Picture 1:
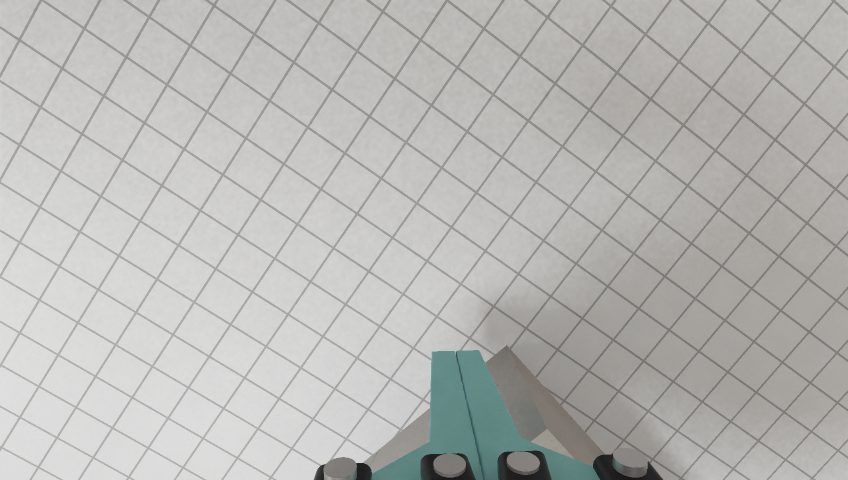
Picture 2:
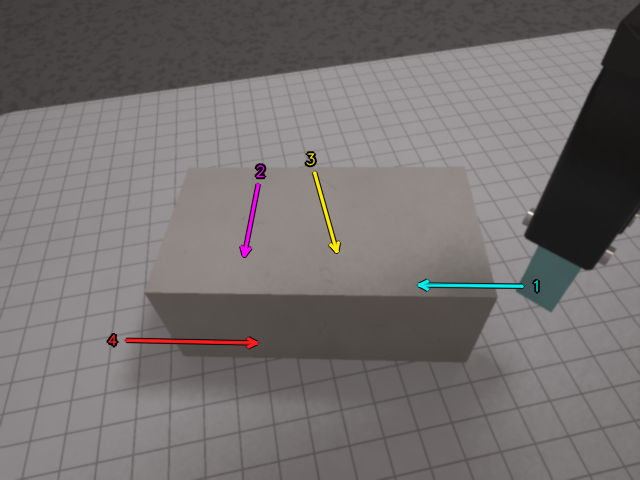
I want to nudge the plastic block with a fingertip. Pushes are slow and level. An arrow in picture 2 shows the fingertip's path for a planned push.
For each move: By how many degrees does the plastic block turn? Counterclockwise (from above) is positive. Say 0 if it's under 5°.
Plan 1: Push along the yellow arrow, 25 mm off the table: -10
